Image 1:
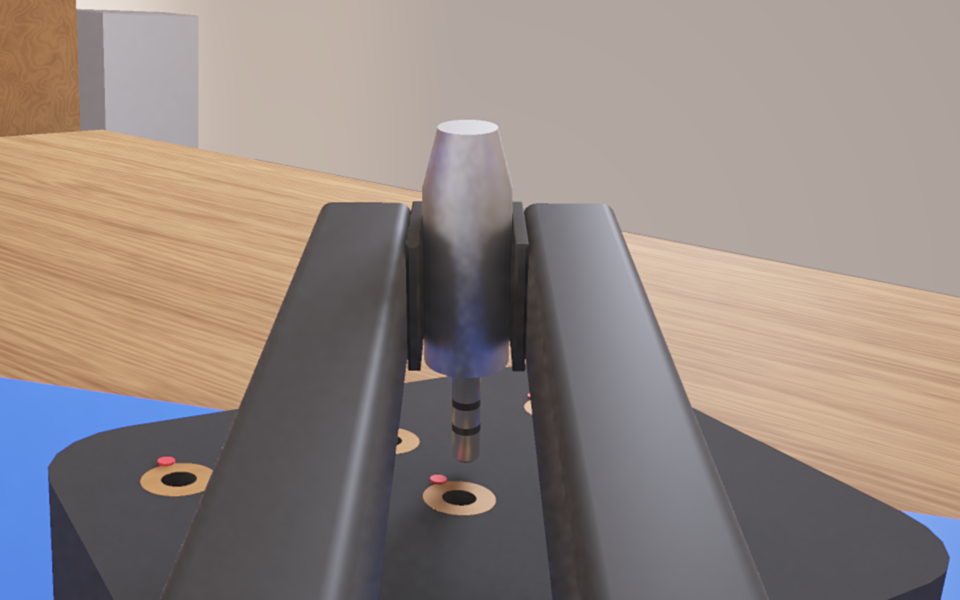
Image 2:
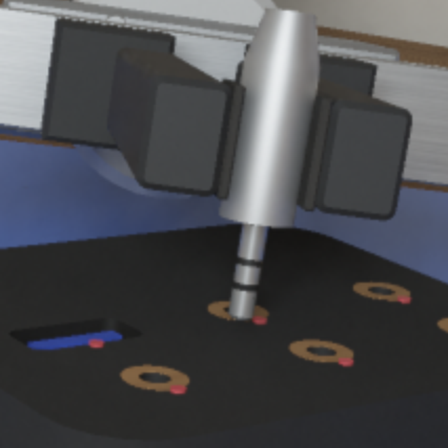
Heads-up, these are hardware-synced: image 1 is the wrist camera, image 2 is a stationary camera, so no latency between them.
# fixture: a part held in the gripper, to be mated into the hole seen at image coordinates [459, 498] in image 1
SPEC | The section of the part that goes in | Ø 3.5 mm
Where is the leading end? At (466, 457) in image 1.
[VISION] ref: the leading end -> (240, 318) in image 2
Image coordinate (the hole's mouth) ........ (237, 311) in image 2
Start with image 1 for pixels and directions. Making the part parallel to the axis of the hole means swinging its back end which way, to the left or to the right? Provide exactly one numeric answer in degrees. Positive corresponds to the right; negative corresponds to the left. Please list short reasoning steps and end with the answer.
Leading end at (466, 457)
30 mm back along its center line: (467, 233)
If it were straight, that would be at (483, 225)
The difference has a component of 15.5 px to the left
At about 8.54 px/mm, that's 15.5 / 8.54 = 1.8 mm
Its back end leans asin(1.8 / 30) = 3° that way, so its leading end points to the right
=> 3

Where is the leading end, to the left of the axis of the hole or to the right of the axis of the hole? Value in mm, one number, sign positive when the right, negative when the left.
0.5

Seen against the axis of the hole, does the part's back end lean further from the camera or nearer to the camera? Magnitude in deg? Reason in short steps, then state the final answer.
If it were straight, the part would be seen about 65° from end-on
It's seen about 58° from end-on
Its back end leans 65 - 58 = 7° nearer to the camera, so its leading end points further from the camera
=> 7° nearer

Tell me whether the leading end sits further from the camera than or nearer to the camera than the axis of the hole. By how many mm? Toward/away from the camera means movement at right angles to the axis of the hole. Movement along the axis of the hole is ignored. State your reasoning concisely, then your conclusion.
Image 1: leading end at (466, 457), hole at (459, 498)
Image 2: leading end at (240, 318), hole at (237, 311)
Let g be the gap along the axis, d the offset away from image 1's camera, and s the offset to the right in image 1
s ≈ 0.5 mm
In image 1 it looks 5.1 mm out along the axis: 0.89 g + 0.45 d = 5.1
In image 2 it looks -1.0 mm out along the axis: 0.95 g - 0.3 d - 0.03 s = -1.0
Solving: g = 1.6 mm, d = 8.2 mm
=> 8.2 mm further
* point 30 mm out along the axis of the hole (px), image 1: (477, 254)
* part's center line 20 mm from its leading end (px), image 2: (263, 177)
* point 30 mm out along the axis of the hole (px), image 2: (261, 106)
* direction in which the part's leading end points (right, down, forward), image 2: [-0.14, 0.97, 0.22]
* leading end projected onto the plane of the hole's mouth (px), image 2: (238, 328)
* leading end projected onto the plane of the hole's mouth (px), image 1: (465, 468)
